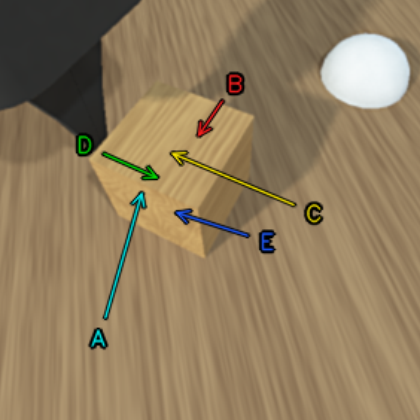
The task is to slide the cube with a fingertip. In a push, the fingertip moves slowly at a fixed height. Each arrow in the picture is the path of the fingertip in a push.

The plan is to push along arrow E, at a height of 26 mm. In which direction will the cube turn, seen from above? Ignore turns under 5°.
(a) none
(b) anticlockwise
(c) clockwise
c
